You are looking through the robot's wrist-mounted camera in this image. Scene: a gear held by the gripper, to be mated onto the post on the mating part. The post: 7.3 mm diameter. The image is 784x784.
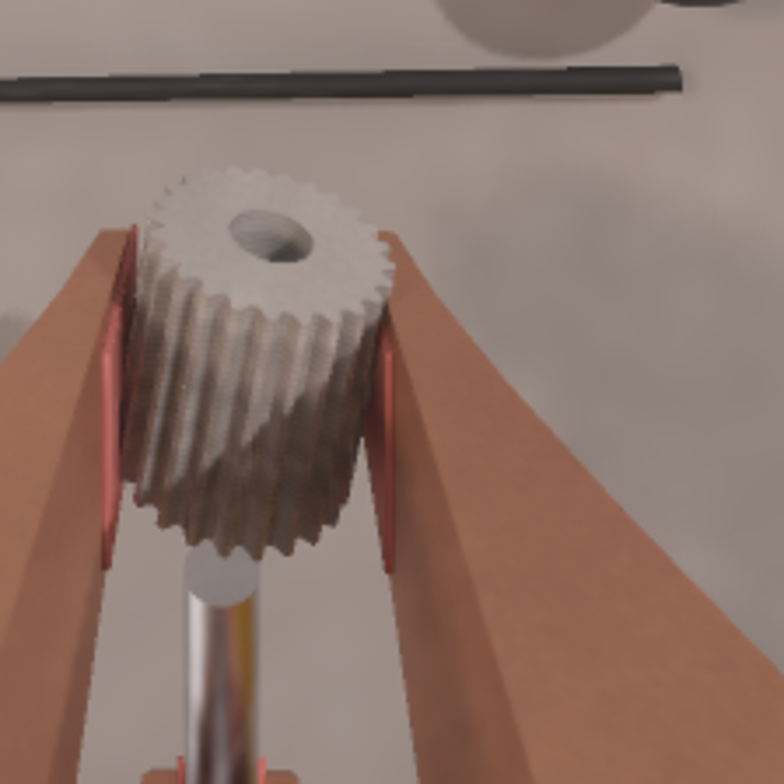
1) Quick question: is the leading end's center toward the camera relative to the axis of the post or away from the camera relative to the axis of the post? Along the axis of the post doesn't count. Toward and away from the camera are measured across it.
Toward
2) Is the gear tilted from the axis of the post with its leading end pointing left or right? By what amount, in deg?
Left, 11 degrees
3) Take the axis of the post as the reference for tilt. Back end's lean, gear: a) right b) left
a
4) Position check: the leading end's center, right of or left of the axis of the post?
Right
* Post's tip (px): (222, 568)
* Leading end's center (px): (230, 444)
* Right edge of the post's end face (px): (260, 568)
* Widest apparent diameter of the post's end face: 77 px
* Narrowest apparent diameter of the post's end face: 72 px
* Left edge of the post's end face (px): (183, 569)
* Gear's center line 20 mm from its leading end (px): (271, 235)
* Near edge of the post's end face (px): (222, 606)
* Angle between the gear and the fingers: 87 degrees
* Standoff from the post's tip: 14.1 mm
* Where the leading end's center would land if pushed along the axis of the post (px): (230, 590)
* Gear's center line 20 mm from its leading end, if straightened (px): (229, 232)
